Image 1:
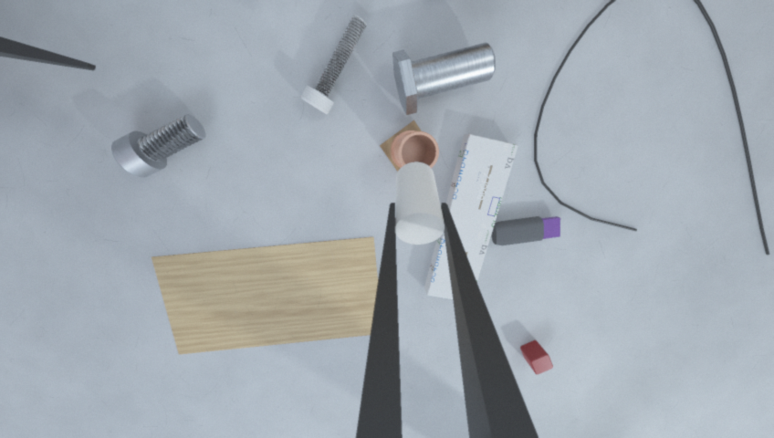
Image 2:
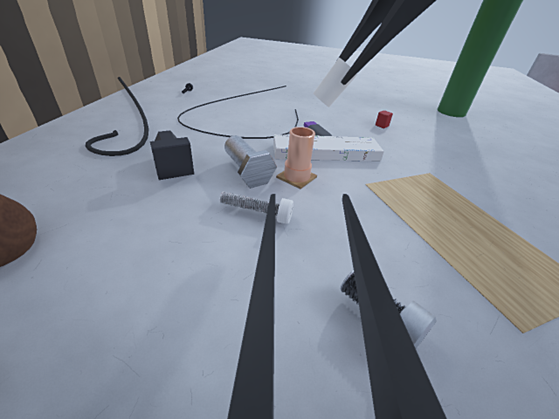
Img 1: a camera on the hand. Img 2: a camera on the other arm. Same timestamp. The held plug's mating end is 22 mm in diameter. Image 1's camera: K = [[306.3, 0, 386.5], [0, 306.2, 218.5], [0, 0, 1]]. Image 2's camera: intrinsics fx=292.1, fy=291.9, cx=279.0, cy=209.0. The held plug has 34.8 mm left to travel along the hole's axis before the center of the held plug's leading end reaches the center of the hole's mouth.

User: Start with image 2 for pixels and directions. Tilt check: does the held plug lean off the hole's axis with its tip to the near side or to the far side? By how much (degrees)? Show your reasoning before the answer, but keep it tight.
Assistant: If it were straight, the held plug would be seen about 73° from end-on
It's seen about 87° from end-on
Its tail end leans 87 - 73 = 14° to the far side, so its tip points to the near side
Answer: Near side, 14°
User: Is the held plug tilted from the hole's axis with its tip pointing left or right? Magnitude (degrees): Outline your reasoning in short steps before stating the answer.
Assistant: Tip at (321, 100)
30 mm back along its center line: (342, 73)
If it were straight, that would be at (326, 67)
The difference has a component of 17.5 px right
At about 1.09 px/mm, that's 17.5 / 1.09 = 16.1 mm
Its tail end leans asin(16.1 / 30) = 32° that way, so its tip points left
Answer: Left, 32°
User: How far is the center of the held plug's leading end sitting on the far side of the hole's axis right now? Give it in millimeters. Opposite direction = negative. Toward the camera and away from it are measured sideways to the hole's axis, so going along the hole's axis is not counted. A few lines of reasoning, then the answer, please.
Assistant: Tip at (321, 100), hole at (302, 131)
Gap along the axis ≈ 34.8 mm
Pushed straight in, it lands at (315, 134)
Its miss has a component of 0.6 px to the near side
Scale that way ≈ 0.39 px/mm
Offset = 0.6 / 0.39 = 1.5 mm
Answer: -1.5
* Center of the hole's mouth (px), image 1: (418, 152)
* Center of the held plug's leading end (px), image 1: (414, 177)
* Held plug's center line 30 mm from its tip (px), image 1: (418, 217)
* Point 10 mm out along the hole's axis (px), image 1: (421, 153)
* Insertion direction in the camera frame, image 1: [-0.06, -0.24, 0.97]
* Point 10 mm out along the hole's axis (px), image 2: (303, 122)
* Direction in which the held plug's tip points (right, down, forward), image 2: [-0.61, 0.69, 0.39]
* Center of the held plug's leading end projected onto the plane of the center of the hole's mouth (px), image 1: (407, 171)
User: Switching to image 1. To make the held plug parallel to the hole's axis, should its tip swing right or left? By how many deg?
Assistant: Left, 3°
